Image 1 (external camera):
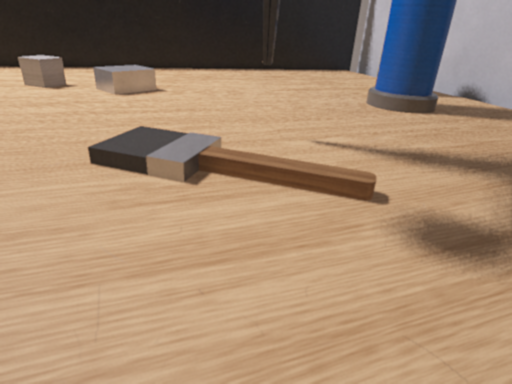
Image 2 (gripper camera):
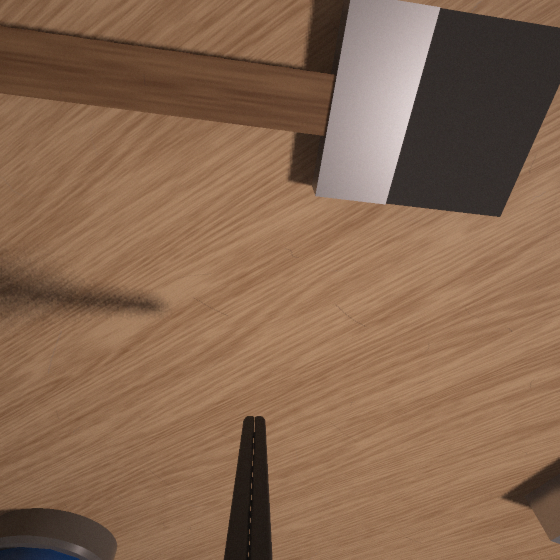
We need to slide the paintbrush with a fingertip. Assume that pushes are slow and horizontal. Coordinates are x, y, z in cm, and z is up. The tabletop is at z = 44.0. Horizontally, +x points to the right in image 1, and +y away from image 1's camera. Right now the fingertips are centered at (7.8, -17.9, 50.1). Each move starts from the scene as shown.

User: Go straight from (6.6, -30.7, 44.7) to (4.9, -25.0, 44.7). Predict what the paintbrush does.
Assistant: It slides, and turns counterclockwise by about 20° (seen from above).

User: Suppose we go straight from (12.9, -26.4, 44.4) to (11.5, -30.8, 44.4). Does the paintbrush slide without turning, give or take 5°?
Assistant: No

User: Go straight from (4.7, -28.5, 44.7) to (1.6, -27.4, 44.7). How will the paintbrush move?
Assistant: It slides, and turns clockwise by about 5° (seen from above).
